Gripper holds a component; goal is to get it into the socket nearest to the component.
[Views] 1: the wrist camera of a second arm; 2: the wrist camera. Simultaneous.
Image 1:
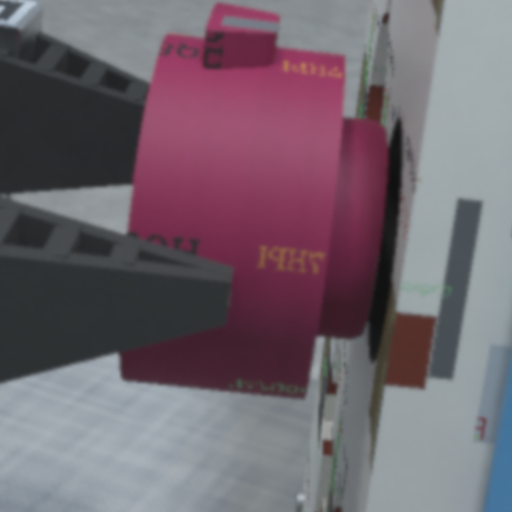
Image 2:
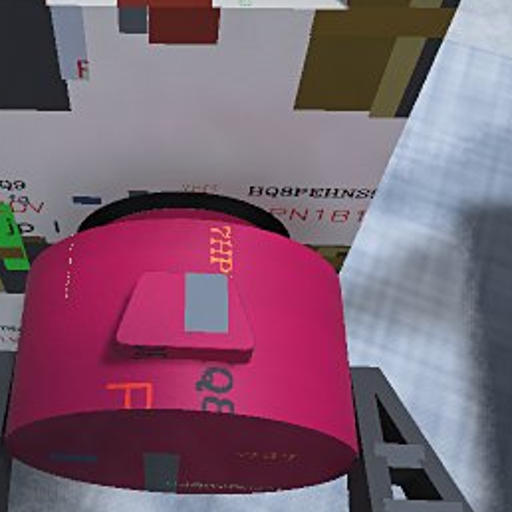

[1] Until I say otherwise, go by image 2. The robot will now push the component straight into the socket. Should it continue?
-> Yes. It's lined up and straight, so slide it straight in.
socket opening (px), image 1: (384, 238)
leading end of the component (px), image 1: (372, 230)
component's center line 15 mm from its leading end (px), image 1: (259, 217)
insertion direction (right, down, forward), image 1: [0.99, 0.12, 0.09]
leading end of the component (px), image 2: (182, 253)
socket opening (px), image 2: (182, 246)
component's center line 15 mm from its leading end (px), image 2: (180, 350)
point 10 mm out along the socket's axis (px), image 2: (181, 308)
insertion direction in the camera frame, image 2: [0.05, -0.82, 0.57]
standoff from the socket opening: 1.7 mm
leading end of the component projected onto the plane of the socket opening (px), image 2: (182, 243)
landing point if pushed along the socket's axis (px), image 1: (385, 232)
